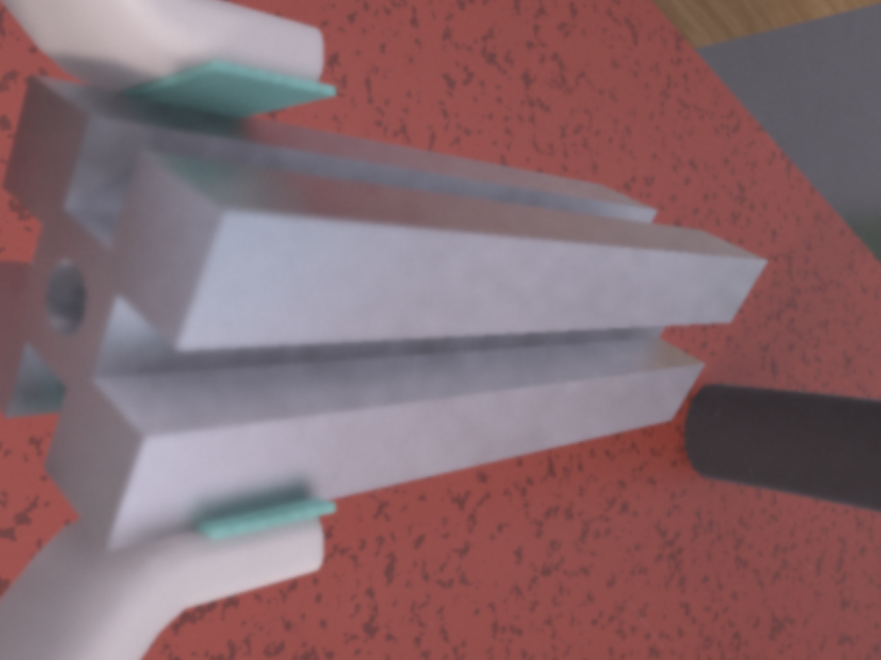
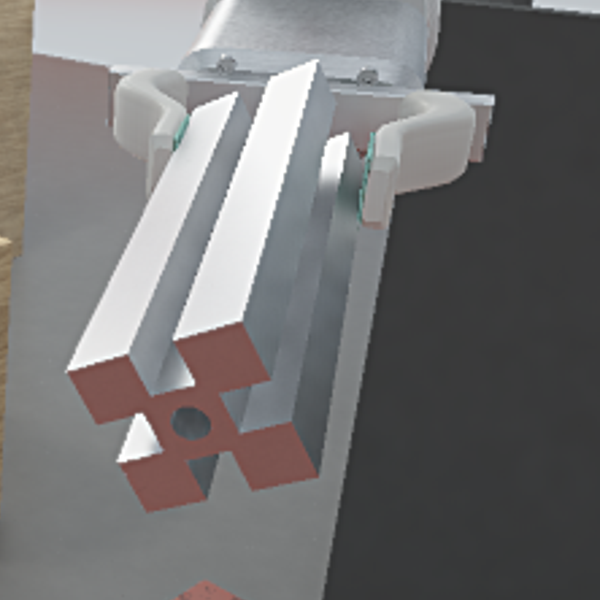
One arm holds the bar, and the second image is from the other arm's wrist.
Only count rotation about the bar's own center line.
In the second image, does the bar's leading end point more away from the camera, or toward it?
Toward
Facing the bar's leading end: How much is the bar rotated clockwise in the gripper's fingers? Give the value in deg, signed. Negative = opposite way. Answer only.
-29
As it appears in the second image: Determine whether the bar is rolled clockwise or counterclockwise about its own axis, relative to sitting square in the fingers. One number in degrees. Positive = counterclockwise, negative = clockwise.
29
